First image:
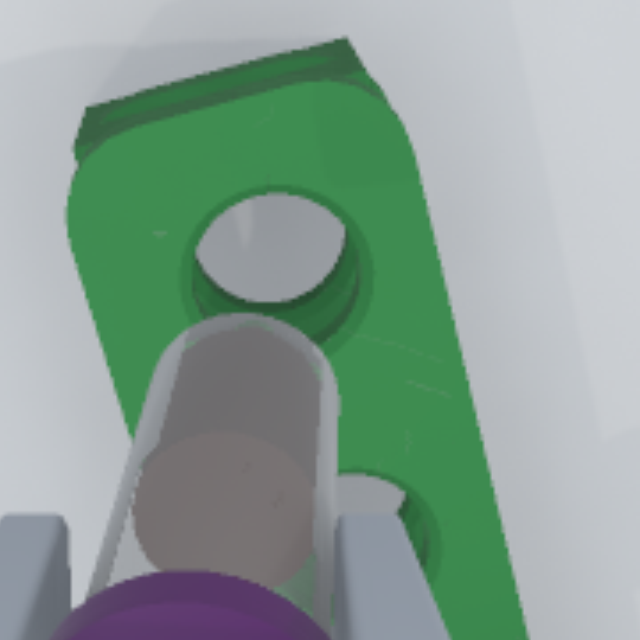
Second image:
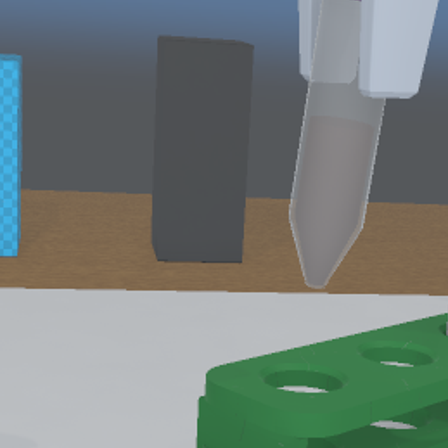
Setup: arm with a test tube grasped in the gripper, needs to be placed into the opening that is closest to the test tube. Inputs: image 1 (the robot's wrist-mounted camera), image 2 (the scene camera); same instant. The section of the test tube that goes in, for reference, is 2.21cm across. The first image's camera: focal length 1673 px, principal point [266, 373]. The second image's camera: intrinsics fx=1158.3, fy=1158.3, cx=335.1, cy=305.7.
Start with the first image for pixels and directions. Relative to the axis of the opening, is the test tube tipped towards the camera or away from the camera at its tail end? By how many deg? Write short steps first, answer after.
If it were straight, the test tube would be seen about 19° from end-on
It's seen about 21° from end-on
Its tail end leans 21 - 19 = 2° away from the camera, so its tip points towards the camera
=> Away, 2°
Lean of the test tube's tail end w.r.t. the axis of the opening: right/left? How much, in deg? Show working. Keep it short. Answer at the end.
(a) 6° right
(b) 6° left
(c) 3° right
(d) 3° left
Tip at [254, 340]
50 mm back along its center line: [224, 521]
If it were straight, that would be at [271, 500]
The difference has a component of 49.6 px left
At about 10.05 px/mm, that's 49.6 / 10.05 = 4.9 mm
Its tail end leans asin(4.9 / 50) = 6° that way, so its tip points right
=> b
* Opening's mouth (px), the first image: [277, 280]
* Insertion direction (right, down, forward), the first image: [-0.04, -0.34, 0.94]
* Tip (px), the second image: [315, 285]
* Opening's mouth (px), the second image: [303, 377]
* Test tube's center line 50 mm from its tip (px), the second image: [342, 119]
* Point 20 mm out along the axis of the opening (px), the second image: [308, 314]
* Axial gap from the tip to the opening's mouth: 30.2 mm
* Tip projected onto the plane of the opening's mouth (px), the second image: [308, 381]
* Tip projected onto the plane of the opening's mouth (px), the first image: [247, 273]
